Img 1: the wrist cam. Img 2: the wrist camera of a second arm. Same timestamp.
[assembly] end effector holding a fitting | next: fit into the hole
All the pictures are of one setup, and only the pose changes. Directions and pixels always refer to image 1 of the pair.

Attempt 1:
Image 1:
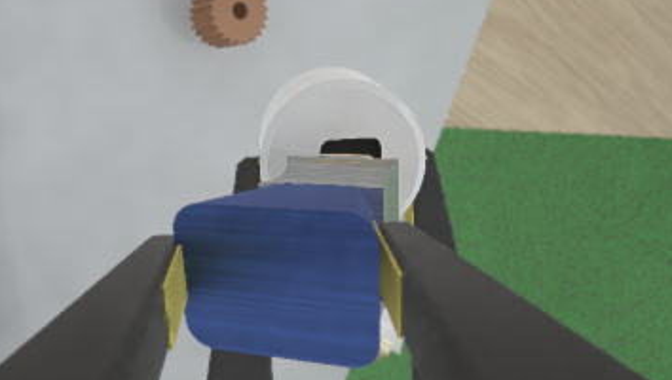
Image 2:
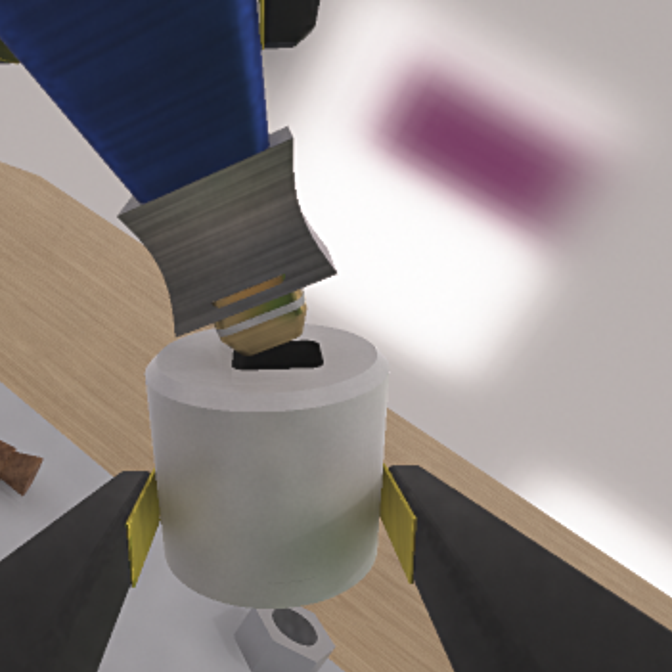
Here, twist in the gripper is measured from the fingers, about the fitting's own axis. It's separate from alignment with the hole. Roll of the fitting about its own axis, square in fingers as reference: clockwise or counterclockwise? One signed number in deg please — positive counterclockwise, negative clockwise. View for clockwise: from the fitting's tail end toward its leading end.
1
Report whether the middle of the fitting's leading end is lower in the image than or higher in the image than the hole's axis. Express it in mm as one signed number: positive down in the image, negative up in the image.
1
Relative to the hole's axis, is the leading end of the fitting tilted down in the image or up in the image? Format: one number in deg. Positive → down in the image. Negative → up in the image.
-6

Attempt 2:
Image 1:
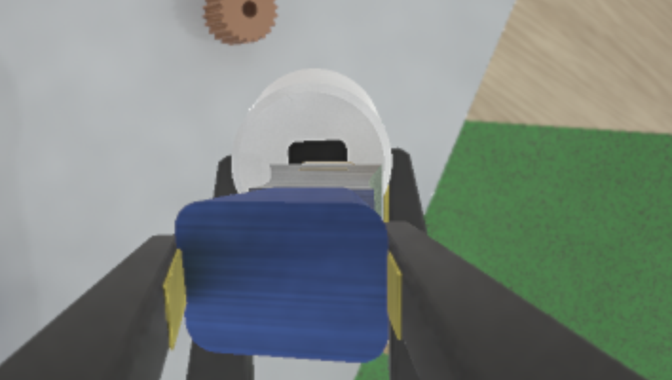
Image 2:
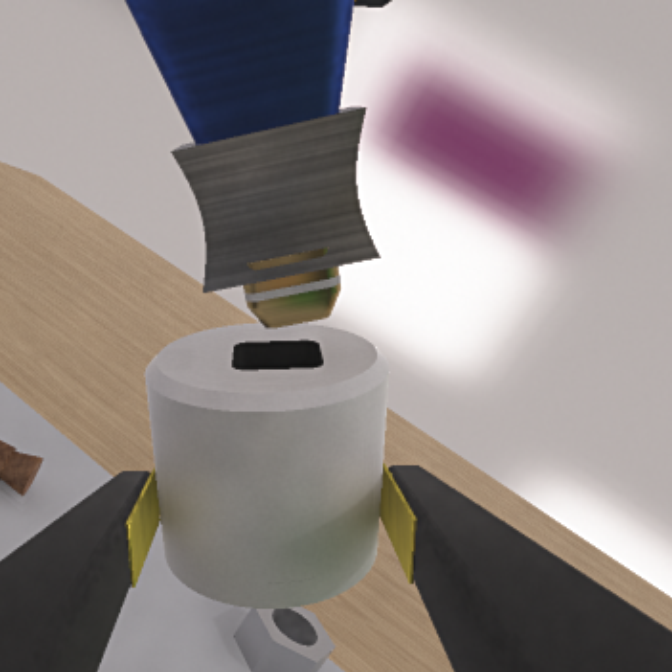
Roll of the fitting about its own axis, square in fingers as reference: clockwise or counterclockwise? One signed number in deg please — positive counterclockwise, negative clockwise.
0
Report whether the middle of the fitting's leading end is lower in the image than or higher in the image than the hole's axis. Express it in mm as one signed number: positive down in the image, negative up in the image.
2
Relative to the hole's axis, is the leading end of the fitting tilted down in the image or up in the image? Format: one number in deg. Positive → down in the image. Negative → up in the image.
-2
